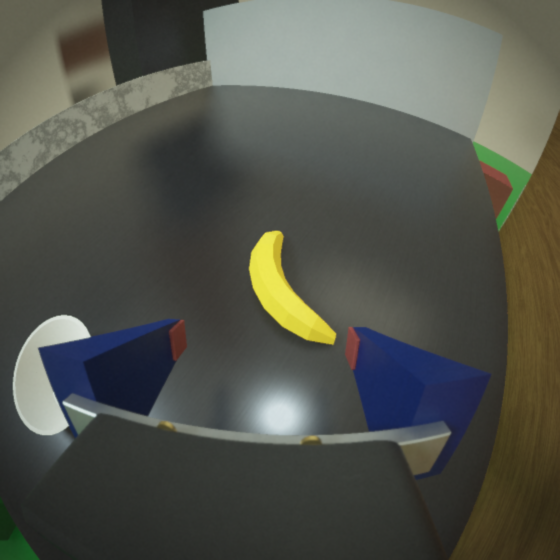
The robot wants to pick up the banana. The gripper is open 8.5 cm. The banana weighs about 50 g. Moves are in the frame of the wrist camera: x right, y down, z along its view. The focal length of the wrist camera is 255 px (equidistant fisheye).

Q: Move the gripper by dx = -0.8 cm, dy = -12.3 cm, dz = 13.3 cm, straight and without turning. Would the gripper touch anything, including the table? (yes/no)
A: no
